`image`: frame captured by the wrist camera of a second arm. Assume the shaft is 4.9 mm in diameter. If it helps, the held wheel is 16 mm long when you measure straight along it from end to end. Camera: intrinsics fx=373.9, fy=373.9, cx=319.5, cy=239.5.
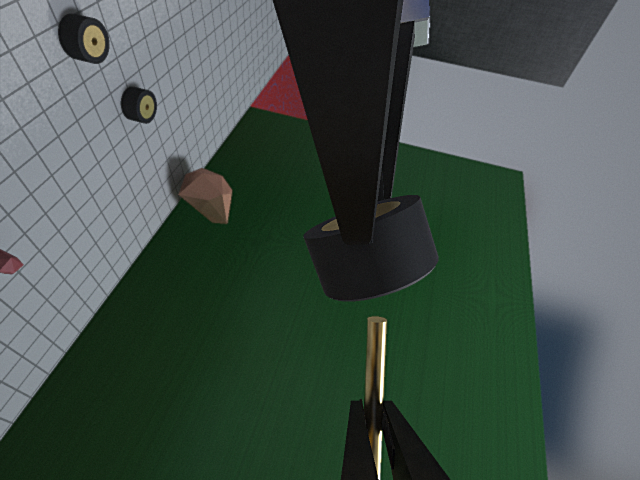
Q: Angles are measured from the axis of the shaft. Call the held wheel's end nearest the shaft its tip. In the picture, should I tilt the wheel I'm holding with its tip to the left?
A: Yes
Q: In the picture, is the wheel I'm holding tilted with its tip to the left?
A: No
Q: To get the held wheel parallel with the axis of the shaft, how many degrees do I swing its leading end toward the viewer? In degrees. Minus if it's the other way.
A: 8.5
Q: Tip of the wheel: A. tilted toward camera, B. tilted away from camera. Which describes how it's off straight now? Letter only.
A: B
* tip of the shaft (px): [377, 319]
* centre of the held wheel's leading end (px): [380, 275]
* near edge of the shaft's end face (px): [376, 322]
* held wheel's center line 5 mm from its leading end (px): [374, 257]
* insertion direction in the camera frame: [-0.03, 0.99, 0.11]
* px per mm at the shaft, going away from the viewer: 1.2
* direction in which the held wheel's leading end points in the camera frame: [0.34, 0.92, 0.18]
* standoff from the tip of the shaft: 11 mm
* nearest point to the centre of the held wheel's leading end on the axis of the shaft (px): [379, 276]
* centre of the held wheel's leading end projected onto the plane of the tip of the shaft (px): [378, 317]
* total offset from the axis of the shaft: 2 mm
